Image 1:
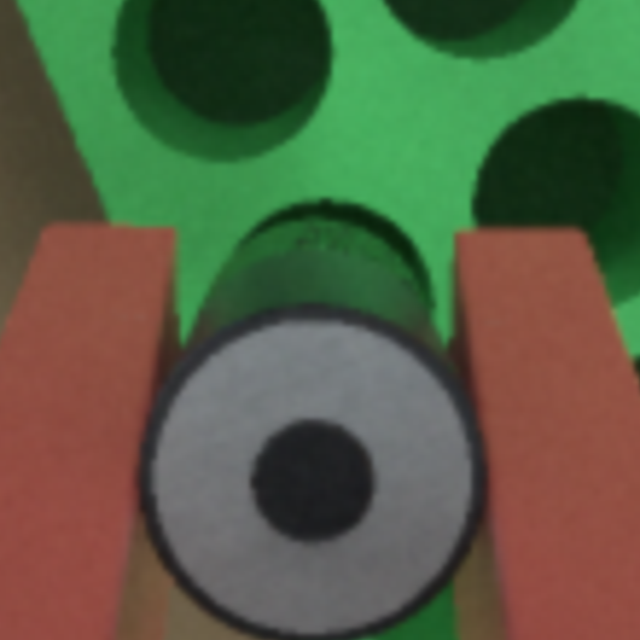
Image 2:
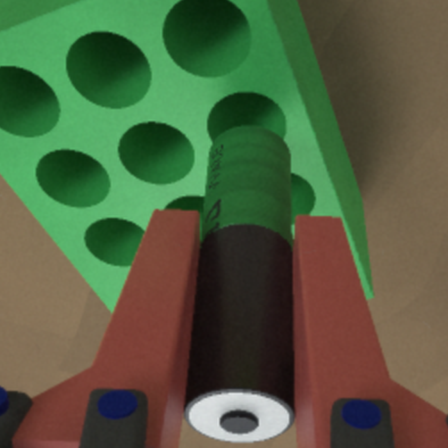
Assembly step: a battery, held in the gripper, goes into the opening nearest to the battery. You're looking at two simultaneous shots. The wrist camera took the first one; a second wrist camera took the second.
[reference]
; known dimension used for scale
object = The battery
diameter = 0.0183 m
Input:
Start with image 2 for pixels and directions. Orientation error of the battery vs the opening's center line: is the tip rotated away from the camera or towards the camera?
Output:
towards
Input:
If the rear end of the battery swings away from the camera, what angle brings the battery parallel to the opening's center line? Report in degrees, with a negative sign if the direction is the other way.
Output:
-3
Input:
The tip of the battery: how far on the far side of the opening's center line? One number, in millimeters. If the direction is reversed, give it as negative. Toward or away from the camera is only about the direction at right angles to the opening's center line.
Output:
-0.2
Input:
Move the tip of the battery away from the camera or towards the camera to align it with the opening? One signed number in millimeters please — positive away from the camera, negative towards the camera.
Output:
+0.2
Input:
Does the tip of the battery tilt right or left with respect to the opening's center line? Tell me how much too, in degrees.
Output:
0 degrees
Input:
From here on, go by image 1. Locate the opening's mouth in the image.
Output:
(326,306)
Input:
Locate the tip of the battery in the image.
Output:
(314,331)
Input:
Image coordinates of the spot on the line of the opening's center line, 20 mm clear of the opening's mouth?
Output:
(328,347)
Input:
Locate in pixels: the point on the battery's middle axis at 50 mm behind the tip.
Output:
(313,431)
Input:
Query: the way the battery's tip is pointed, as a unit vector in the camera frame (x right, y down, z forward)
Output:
[-0.04, -0.10, 0.99]
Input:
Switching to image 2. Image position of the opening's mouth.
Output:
(246,127)
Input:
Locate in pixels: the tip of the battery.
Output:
(249,158)
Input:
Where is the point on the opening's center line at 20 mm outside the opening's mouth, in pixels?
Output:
(243,181)
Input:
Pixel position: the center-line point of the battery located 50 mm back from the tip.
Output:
(242,343)
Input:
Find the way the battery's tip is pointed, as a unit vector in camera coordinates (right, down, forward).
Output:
[0.03, -0.79, 0.62]
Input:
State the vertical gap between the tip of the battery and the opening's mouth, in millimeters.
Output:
11.9 mm
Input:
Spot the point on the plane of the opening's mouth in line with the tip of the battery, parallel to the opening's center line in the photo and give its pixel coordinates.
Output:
(251,126)
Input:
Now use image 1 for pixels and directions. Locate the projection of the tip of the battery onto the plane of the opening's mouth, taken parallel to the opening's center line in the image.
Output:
(314,308)
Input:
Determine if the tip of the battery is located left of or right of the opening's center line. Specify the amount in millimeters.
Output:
left, 1.0 mm
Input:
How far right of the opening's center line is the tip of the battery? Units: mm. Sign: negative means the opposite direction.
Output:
-1.0
